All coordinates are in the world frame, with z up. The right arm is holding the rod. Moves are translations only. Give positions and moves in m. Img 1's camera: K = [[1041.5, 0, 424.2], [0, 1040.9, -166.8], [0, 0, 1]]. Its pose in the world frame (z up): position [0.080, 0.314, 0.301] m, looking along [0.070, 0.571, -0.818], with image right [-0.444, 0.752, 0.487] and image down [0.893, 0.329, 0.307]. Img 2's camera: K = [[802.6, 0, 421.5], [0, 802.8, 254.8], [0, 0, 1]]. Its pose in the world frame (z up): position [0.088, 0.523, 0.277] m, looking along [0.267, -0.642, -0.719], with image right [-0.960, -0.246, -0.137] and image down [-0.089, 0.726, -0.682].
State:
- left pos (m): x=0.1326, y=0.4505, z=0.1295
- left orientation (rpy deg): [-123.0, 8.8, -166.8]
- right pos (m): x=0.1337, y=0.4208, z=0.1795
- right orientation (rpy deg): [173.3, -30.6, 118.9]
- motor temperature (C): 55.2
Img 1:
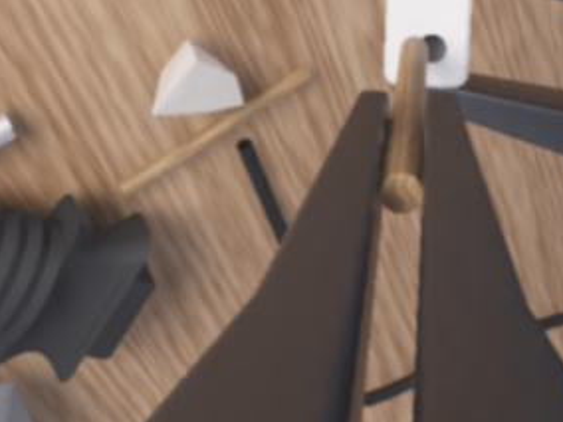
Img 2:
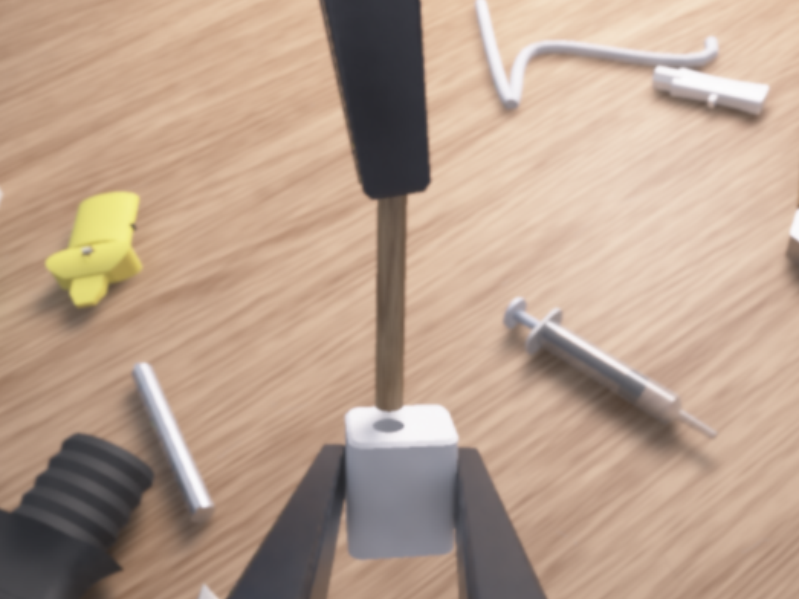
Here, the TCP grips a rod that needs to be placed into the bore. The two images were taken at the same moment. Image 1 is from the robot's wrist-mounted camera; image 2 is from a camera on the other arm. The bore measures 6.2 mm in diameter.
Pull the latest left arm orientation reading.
[-123.0, 8.8, -166.8]
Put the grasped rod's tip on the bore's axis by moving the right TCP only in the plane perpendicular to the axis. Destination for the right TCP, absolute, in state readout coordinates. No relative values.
x=0.1325, y=0.4237, z=0.1814
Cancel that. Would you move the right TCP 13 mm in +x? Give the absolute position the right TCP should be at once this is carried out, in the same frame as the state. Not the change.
x=0.1467, y=0.4208, z=0.1795
